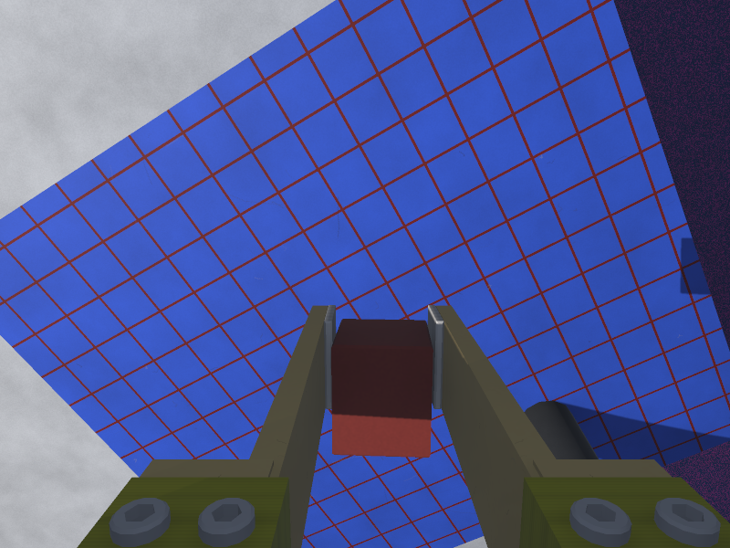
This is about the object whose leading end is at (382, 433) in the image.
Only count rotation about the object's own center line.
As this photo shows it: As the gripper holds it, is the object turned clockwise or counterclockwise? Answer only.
Clockwise
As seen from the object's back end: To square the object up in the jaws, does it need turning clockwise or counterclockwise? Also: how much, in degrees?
Counterclockwise, 3°
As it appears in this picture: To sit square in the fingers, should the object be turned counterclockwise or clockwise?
Counterclockwise
